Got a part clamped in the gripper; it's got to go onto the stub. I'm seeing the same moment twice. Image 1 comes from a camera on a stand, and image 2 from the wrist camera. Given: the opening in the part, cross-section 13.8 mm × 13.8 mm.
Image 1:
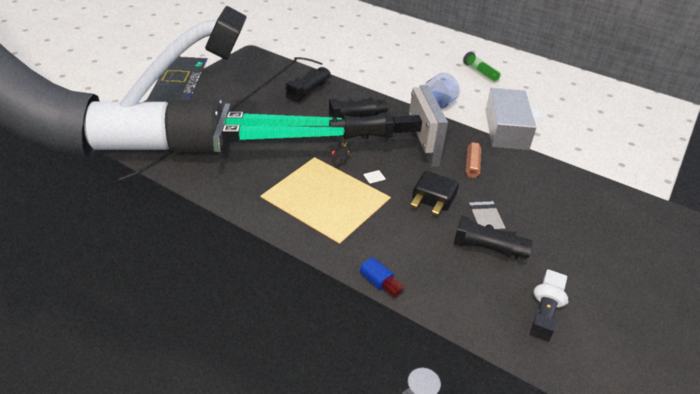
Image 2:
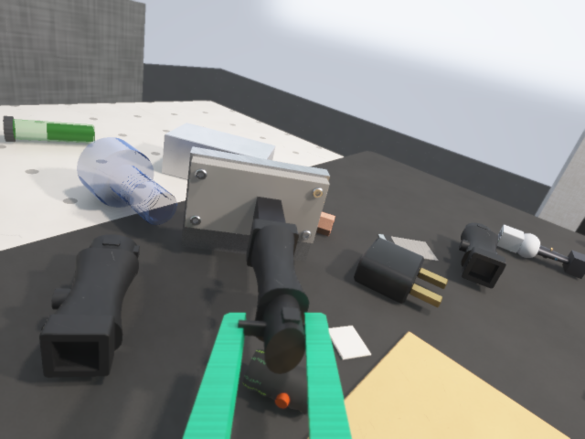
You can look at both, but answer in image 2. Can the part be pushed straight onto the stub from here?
Yes. It's lined up and straight, so slide it straight on.
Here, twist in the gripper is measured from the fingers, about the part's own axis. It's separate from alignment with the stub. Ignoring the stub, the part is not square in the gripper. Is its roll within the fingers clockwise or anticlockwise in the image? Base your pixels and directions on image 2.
Clockwise
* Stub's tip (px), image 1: [393, 124]
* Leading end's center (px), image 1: [391, 124]
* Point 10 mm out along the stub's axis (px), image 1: [384, 125]
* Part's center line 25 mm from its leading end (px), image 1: [368, 126]
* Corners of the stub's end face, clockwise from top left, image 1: [392, 116], [395, 123], [394, 133], [391, 126]
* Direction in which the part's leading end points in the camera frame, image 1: [0.98, -0.08, 0.16]
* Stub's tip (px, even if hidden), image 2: [270, 237]
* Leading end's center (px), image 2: [271, 240]
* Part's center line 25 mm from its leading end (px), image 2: [275, 272]
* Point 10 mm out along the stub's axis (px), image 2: [272, 249]
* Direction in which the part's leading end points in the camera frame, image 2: [-0.12, -0.48, 0.87]
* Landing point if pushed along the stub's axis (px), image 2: [270, 237]
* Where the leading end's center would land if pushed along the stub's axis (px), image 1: [393, 124]
